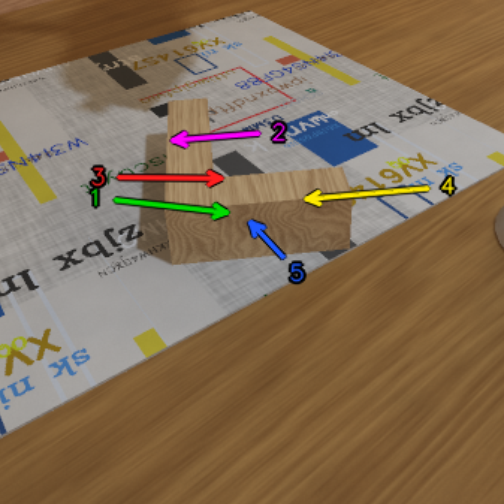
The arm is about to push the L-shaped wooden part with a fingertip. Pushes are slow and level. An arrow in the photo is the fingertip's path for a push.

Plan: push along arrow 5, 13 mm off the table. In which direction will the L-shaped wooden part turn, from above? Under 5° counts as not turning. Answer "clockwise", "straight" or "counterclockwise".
straight
